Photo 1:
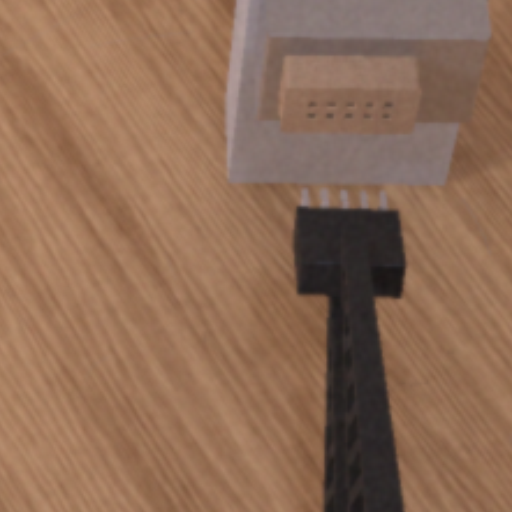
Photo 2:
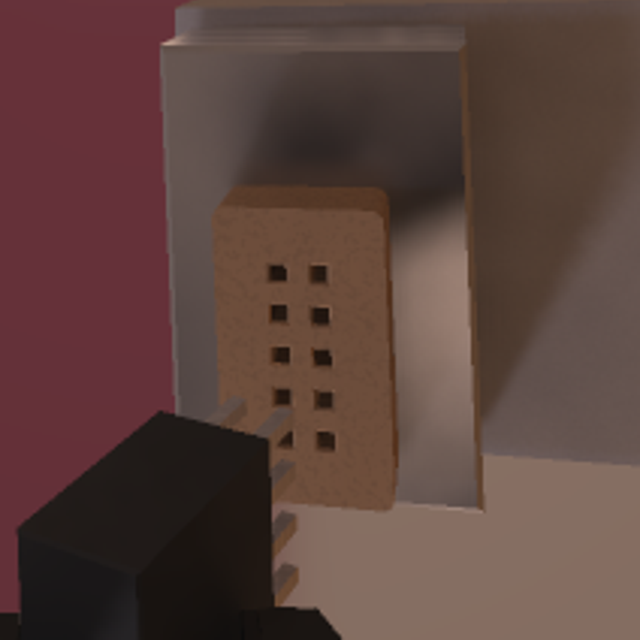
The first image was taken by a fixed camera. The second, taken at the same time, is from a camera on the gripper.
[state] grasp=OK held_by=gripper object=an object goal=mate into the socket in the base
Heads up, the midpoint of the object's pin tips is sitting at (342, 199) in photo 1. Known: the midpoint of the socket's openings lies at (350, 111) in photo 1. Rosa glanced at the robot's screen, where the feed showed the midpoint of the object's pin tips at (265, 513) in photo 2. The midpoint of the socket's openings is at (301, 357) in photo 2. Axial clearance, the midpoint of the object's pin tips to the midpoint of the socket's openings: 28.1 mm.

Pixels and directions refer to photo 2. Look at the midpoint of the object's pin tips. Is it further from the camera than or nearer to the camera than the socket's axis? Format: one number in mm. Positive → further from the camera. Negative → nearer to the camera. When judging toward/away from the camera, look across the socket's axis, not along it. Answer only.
3.7
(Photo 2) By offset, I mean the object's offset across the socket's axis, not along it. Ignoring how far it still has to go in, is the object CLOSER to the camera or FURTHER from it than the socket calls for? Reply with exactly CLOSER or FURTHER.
FURTHER
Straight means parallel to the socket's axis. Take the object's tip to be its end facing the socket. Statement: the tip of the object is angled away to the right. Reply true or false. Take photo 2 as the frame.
true
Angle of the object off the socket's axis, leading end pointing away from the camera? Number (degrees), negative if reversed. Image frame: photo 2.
-6
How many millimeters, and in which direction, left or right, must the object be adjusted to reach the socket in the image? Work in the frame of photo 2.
1.1 mm, left
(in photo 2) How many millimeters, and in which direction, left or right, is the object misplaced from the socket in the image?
1.1 mm, right
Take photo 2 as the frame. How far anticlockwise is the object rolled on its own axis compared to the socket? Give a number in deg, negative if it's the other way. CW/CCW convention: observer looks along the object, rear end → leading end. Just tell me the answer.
-1
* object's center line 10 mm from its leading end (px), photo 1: (345, 225)
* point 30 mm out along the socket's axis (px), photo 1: (357, 206)
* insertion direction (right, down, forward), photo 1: [-0.03, -0.75, 0.66]
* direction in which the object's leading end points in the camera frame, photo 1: [-0.03, -0.53, 0.85]
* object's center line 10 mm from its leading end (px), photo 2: (217, 569)
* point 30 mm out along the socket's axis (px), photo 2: (261, 484)
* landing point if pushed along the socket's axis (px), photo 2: (302, 388)
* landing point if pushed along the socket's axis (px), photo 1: (336, 110)
